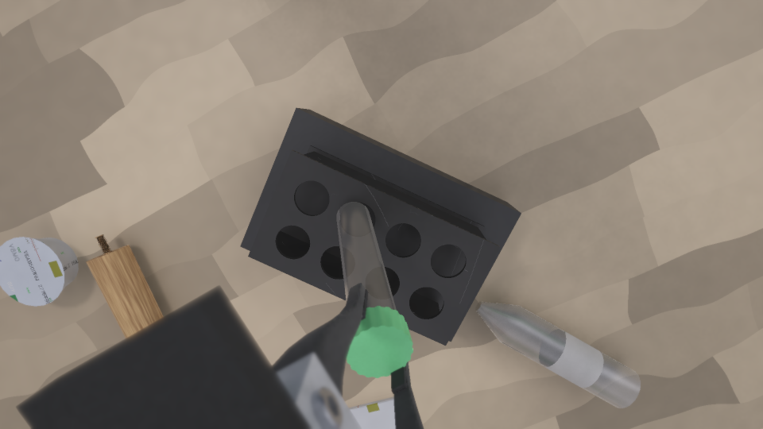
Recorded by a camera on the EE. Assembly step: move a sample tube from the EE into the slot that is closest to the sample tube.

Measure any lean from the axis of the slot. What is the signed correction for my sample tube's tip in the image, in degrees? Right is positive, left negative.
11°

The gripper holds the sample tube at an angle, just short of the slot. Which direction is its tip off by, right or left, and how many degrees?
Left, 11 degrees

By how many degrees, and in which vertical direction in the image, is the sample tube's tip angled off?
14° up

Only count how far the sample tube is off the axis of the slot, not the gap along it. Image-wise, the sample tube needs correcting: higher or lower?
Lower

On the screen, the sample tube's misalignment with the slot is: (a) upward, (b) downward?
(a) upward

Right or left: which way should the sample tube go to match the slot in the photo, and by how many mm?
Right, 2 mm
